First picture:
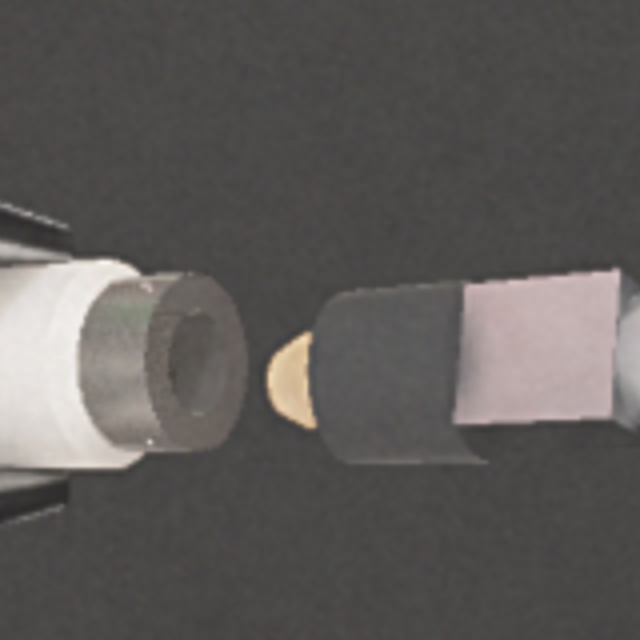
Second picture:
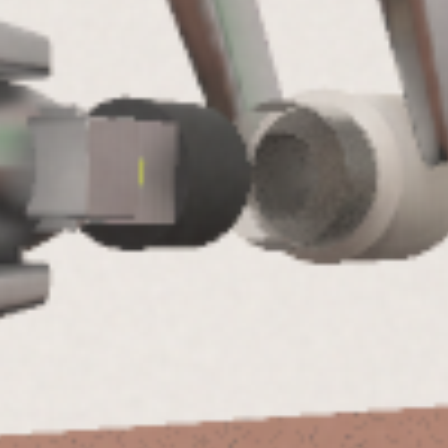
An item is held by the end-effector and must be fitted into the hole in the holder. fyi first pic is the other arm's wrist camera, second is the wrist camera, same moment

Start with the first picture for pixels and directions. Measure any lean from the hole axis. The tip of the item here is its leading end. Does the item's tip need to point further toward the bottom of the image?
No

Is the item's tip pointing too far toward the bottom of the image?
Yes

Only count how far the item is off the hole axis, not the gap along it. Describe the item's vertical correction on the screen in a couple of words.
Move it up
